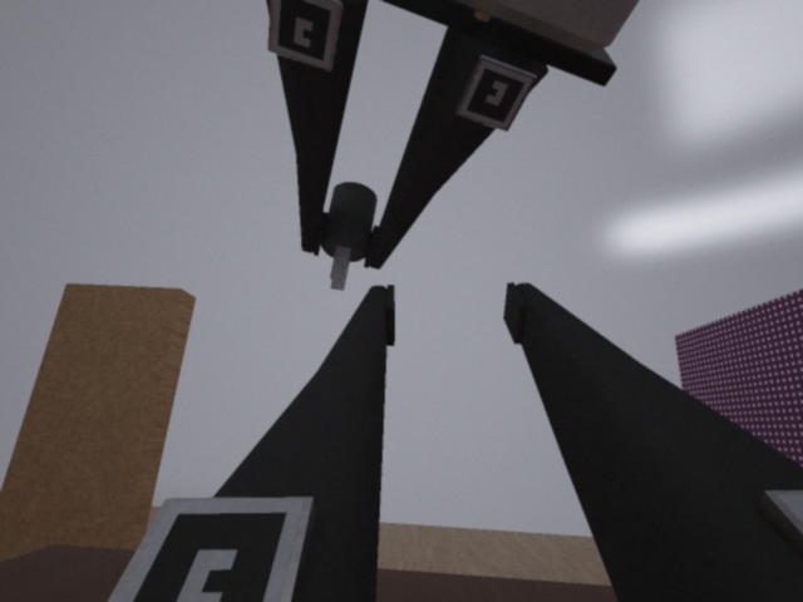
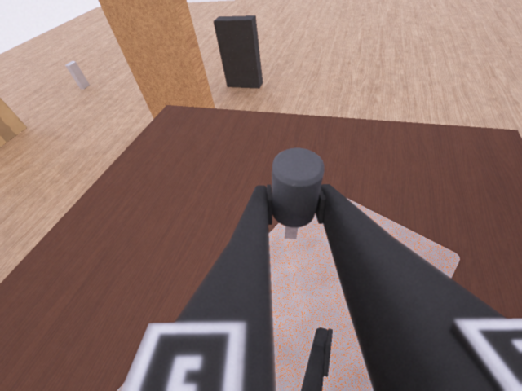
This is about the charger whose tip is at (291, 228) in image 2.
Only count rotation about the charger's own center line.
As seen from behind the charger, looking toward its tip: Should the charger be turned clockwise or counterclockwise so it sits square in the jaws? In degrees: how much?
8° counterclockwise

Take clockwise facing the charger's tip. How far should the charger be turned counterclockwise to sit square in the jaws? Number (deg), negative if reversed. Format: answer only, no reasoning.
-8

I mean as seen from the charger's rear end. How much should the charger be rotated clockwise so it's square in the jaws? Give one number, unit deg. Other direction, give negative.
-8

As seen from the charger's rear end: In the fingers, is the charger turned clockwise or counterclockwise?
clockwise
